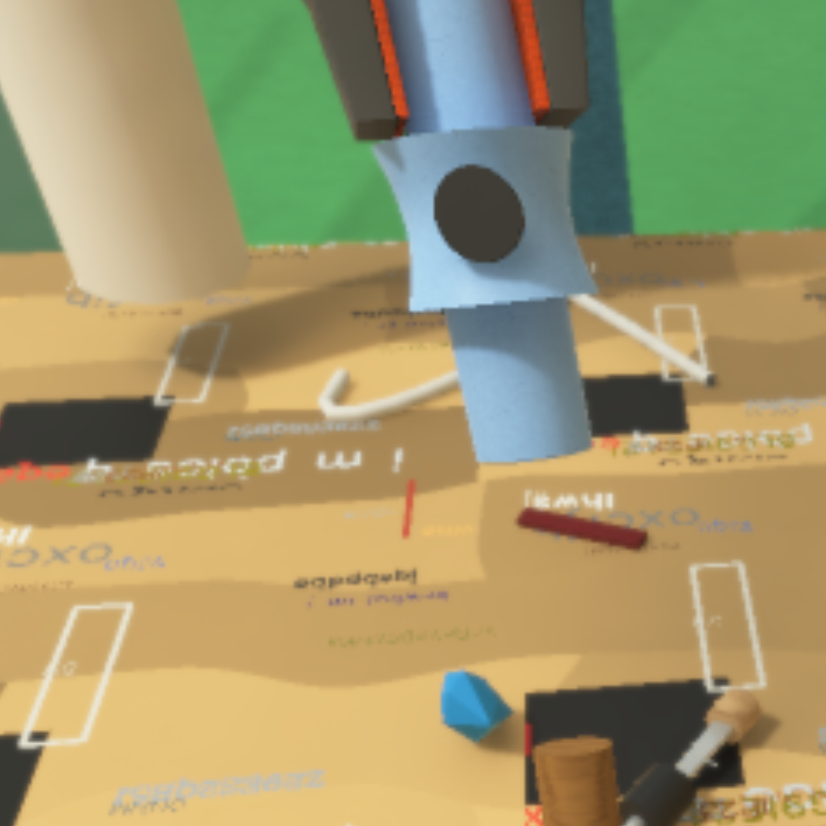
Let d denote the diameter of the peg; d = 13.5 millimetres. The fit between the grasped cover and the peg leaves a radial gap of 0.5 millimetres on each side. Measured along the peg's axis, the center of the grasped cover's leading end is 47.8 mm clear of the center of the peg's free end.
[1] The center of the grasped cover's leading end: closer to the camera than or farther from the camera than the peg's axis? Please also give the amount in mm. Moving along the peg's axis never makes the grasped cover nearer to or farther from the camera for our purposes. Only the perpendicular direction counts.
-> Can't tell exactly from this view: probably between 14 mm closer and 2 mm closer. A closer look or another angle would help.

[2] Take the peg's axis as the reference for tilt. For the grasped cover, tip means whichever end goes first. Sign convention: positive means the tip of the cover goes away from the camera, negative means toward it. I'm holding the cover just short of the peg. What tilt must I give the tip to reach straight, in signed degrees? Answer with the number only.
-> -6

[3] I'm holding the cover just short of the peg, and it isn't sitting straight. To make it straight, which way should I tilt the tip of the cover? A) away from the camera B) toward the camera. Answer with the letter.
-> B

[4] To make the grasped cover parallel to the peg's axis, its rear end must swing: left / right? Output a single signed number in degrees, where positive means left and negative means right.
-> -4

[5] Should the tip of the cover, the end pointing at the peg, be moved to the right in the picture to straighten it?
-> No

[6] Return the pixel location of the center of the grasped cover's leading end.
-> [536, 454]

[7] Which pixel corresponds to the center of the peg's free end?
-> [572, 746]

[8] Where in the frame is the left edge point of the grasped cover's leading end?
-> [477, 461]

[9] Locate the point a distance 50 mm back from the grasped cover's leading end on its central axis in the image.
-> [458, 66]

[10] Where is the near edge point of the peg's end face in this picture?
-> [573, 755]

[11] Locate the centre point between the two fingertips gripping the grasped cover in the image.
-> [468, 125]

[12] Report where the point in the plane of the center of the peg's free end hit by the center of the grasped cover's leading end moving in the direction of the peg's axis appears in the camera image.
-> [575, 755]
